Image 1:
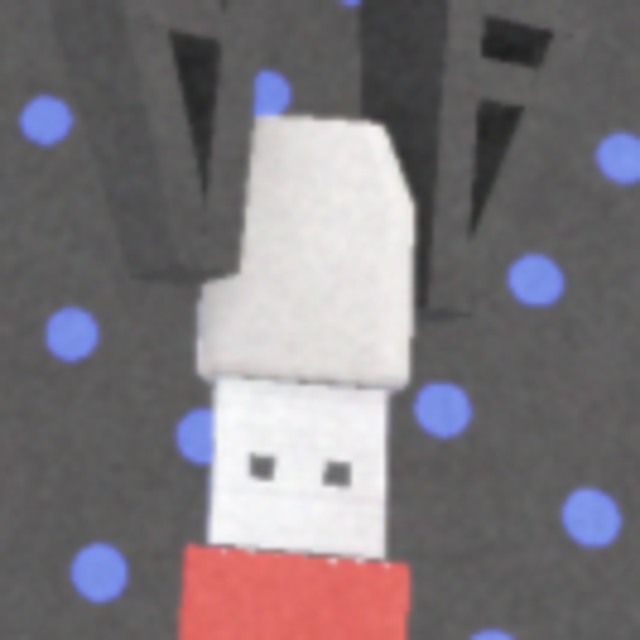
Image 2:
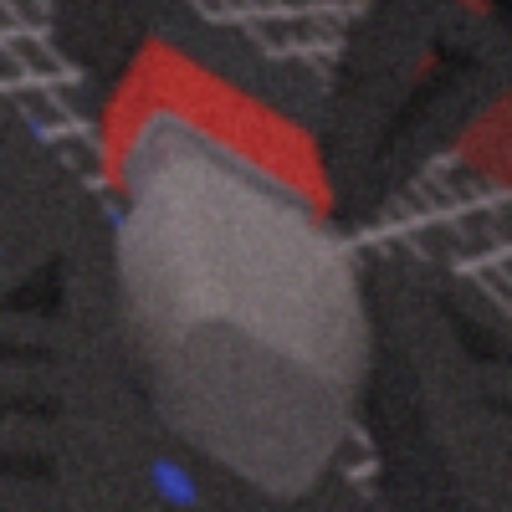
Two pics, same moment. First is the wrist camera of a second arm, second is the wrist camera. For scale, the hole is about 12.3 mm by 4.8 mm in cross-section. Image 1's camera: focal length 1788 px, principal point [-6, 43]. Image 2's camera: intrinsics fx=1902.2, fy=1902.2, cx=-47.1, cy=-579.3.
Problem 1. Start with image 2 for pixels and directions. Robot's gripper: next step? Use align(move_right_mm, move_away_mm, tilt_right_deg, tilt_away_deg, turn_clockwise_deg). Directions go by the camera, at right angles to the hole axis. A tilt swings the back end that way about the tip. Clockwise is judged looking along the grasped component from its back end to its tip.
align(0.0, 0.1, 0, 1, 0)
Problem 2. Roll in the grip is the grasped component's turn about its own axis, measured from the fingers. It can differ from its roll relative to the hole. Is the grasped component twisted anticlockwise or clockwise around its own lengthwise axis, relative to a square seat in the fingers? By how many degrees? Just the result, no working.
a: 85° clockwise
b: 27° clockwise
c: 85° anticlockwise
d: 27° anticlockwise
b
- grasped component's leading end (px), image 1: [292, 554]
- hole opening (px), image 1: [291, 557]
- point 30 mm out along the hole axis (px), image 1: [307, 146]
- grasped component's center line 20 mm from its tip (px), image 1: [304, 274]
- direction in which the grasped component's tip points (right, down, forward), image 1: [-0.09, 0.96, -0.28]
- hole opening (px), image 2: [217, 192]
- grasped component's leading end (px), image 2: [217, 192]
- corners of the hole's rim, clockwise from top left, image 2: [162, 119], [307, 209], [273, 264], [128, 174]
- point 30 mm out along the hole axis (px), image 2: [249, 403]
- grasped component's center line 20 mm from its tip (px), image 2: [237, 318]
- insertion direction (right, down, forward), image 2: [0.08, 0.00, 1.00]
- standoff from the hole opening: 0.2 mm
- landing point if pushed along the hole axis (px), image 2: [217, 191]
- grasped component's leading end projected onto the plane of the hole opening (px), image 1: [292, 557]
